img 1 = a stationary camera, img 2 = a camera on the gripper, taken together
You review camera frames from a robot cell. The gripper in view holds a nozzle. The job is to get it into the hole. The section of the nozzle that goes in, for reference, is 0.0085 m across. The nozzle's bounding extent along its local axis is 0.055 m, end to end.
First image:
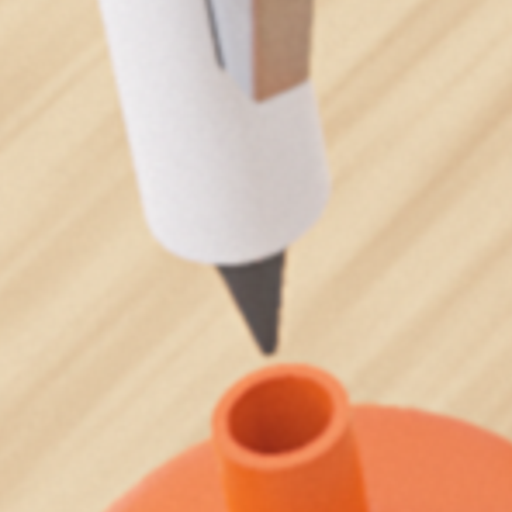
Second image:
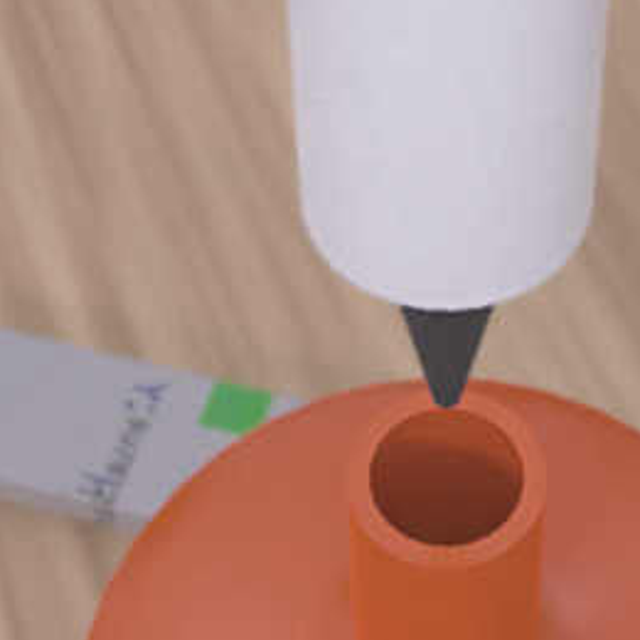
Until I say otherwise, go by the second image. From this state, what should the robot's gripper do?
It's lined up and straight, so push it straight in.
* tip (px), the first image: (269, 349)
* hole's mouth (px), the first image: (280, 415)
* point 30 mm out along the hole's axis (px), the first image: (230, 163)
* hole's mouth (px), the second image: (446, 475)
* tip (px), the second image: (446, 395)
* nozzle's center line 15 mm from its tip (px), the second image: (446, 228)
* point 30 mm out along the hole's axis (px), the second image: (447, 140)
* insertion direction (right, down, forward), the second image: [0.00, 0.77, 0.63]
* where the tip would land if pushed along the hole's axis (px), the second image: (446, 473)
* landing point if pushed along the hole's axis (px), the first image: (281, 414)
